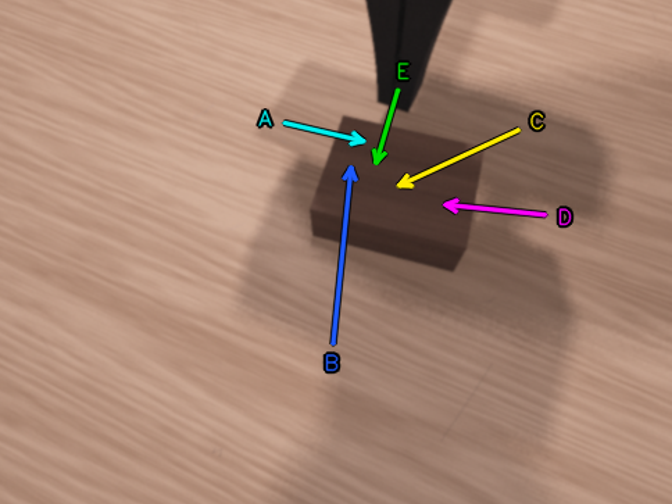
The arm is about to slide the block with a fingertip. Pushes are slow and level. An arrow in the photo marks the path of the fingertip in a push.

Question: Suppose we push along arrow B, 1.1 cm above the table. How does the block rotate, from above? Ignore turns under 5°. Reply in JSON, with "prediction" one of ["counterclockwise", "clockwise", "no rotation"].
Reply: {"prediction": "clockwise"}
